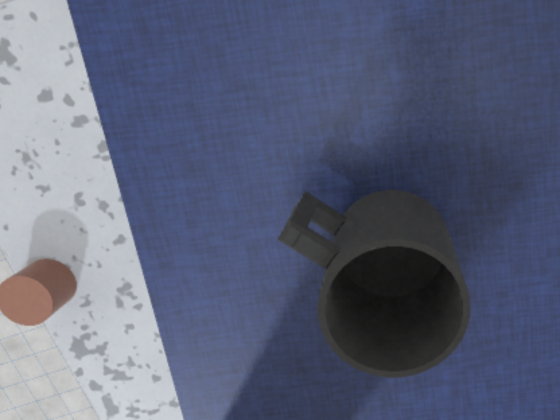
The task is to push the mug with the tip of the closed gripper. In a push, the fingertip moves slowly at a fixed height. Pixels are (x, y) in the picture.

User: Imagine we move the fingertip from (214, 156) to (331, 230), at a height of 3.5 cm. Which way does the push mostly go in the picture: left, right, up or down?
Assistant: right

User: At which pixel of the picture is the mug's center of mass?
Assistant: (383, 264)

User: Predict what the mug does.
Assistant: It slides along with almost no turn.
